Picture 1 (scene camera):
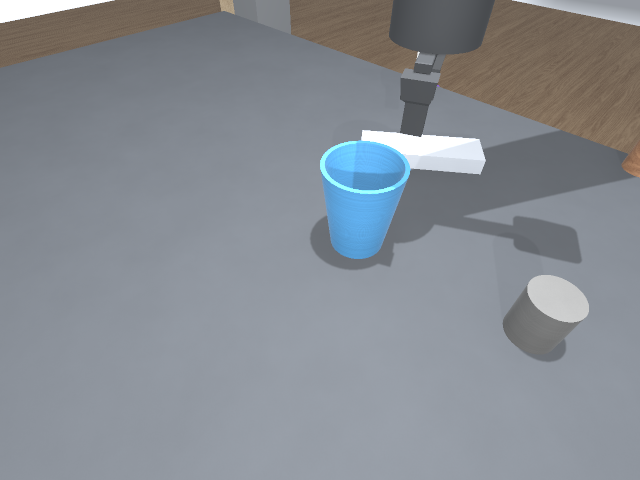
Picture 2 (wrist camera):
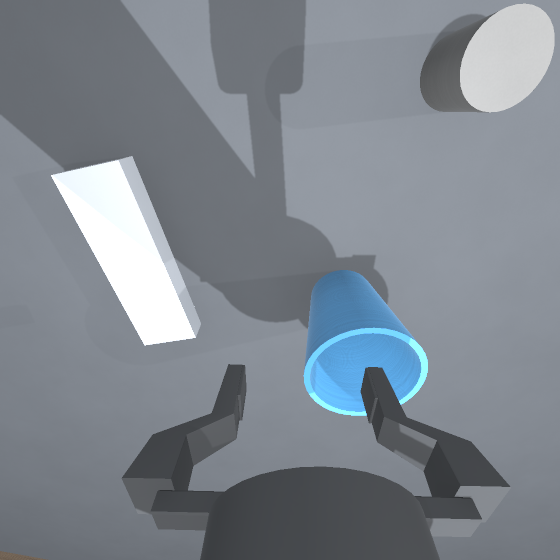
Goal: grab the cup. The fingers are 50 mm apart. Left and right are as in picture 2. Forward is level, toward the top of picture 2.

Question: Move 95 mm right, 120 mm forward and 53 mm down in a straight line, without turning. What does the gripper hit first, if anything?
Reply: Nothing
